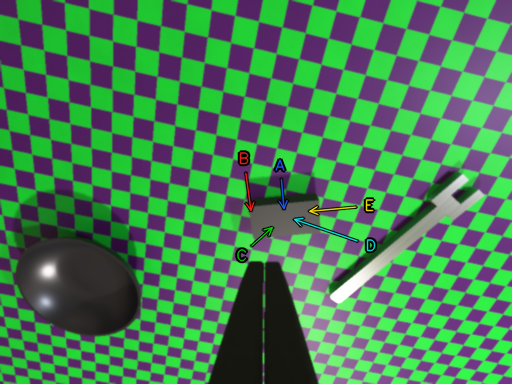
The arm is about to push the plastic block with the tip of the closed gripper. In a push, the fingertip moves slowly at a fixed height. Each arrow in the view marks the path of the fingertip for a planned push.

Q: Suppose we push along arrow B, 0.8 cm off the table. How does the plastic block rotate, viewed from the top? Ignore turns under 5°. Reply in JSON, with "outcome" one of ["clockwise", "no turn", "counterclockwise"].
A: {"outcome": "counterclockwise"}
